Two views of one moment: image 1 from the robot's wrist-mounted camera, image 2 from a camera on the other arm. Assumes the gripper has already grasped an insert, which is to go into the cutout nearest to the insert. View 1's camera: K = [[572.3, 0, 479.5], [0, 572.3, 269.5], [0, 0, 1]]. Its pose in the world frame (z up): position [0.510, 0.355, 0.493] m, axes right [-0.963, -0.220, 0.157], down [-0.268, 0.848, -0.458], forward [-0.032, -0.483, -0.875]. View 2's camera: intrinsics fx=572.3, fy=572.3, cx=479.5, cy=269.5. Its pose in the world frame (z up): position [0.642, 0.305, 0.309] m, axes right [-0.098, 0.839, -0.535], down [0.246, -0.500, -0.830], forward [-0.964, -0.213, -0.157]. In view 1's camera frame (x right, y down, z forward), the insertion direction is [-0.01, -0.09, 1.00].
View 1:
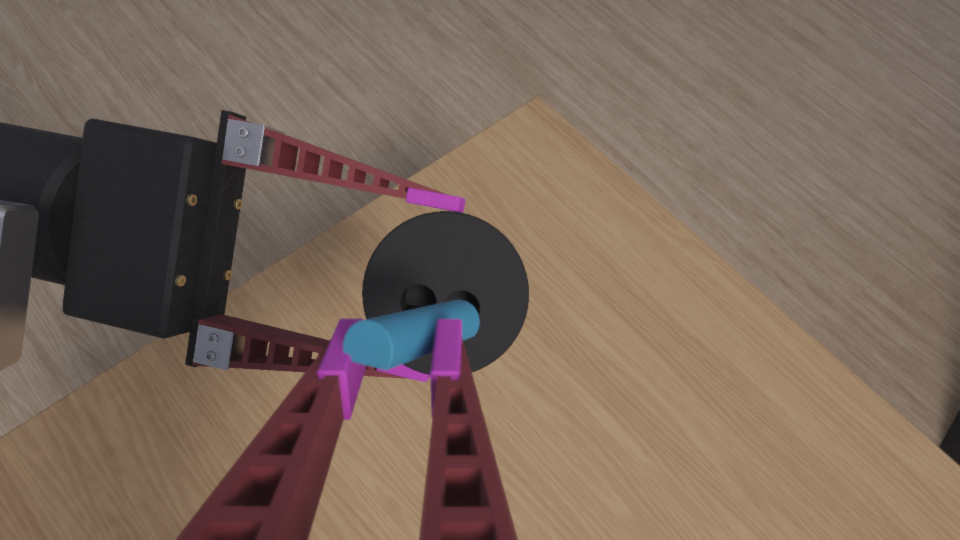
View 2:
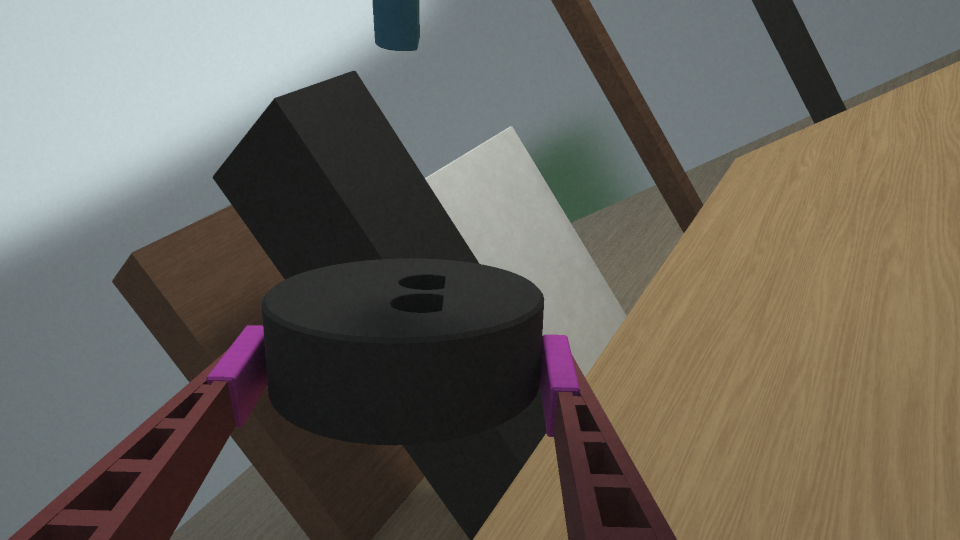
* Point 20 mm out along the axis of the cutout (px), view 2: (427, 201)
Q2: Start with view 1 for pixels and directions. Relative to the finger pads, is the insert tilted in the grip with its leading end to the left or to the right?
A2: Right
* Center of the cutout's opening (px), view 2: (427, 281)
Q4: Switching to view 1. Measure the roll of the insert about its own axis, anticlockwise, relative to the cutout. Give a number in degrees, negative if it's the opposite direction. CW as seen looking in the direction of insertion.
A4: 1
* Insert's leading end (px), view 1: (459, 320)
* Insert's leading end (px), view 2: (403, 43)
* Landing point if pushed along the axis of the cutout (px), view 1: (463, 295)
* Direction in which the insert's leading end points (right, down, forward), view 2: [-0.04, 0.80, 0.60]
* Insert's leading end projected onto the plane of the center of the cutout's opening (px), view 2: (405, 281)
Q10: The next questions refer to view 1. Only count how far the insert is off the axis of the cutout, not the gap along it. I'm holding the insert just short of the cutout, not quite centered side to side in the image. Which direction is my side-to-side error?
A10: Rightward.
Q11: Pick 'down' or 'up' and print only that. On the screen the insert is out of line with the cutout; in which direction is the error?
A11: up
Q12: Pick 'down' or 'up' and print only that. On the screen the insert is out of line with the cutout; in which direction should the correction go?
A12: down
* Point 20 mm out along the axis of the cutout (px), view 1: (460, 317)
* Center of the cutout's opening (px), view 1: (461, 308)
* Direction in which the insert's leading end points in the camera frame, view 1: [0.37, -0.04, 0.93]
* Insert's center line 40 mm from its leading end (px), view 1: (388, 342)
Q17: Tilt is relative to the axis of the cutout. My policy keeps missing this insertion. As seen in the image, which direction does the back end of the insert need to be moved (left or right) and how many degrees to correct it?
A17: Right, 22 degrees
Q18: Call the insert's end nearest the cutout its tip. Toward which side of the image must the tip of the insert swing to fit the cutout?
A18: Left
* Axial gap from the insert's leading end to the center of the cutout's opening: 55.5 mm
